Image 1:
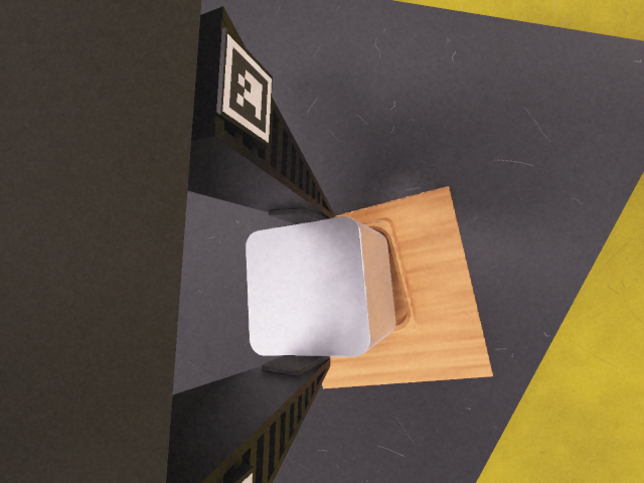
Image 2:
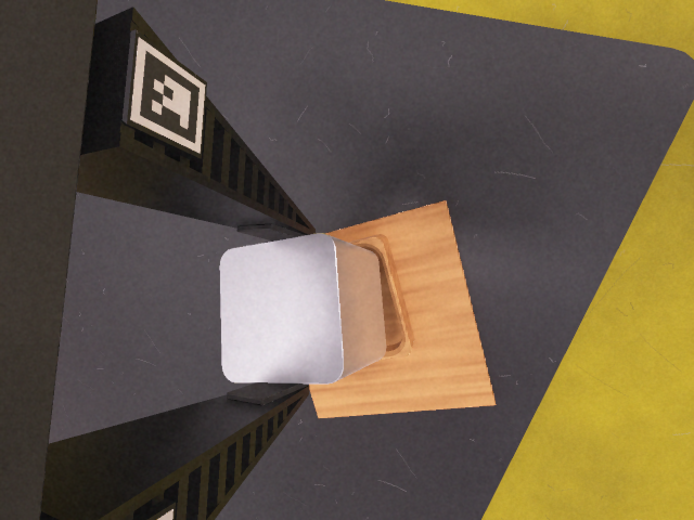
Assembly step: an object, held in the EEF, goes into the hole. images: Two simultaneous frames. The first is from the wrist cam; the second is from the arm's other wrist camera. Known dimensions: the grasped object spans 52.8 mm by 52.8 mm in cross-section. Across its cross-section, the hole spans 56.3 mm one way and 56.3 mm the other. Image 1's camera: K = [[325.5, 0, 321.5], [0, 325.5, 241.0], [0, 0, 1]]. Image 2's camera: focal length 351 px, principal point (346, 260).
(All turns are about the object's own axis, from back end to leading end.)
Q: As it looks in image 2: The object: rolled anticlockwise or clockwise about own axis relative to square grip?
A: Anticlockwise

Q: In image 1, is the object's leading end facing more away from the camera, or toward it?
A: Away

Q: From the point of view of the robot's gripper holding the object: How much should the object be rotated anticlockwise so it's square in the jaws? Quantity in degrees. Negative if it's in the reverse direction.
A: -7
